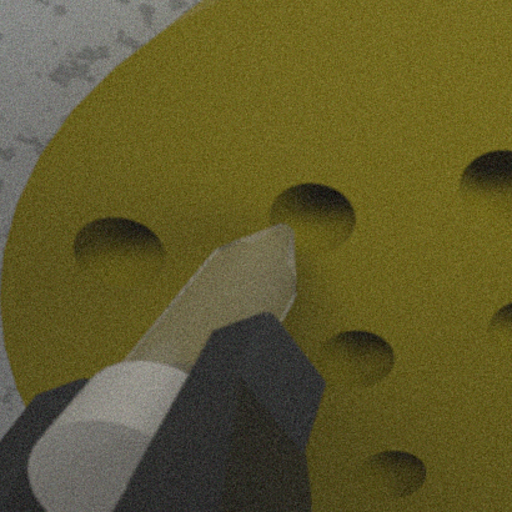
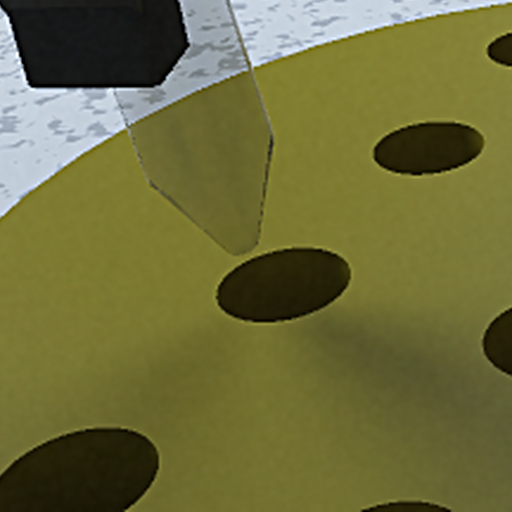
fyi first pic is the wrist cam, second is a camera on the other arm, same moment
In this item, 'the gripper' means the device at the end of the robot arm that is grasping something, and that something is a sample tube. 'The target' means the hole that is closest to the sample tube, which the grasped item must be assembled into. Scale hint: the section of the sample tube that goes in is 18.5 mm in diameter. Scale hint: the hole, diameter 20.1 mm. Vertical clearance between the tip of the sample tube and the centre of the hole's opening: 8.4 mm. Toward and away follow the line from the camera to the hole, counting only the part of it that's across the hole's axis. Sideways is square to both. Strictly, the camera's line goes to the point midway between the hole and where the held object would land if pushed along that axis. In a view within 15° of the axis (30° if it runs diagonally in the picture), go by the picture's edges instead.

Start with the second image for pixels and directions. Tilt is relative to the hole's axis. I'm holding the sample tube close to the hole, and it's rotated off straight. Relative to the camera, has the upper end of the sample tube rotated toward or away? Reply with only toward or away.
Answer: toward
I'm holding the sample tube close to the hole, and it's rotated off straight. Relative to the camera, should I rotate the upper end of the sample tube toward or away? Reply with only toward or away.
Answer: away
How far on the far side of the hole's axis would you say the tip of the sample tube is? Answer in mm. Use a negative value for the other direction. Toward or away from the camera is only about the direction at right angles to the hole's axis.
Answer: -0.8
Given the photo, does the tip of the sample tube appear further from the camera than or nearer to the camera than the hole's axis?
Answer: nearer
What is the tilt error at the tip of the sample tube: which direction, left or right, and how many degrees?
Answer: Right, 9°
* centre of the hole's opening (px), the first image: (312, 219)
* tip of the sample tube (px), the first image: (283, 232)
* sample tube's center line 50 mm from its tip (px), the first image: (145, 434)
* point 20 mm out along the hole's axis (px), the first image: (292, 279)
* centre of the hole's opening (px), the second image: (284, 283)
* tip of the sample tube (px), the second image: (242, 245)
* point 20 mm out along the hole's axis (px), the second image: (268, 169)
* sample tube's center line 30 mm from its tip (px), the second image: (182, 76)
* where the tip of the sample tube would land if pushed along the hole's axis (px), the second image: (250, 293)
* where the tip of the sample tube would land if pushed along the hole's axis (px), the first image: (292, 209)
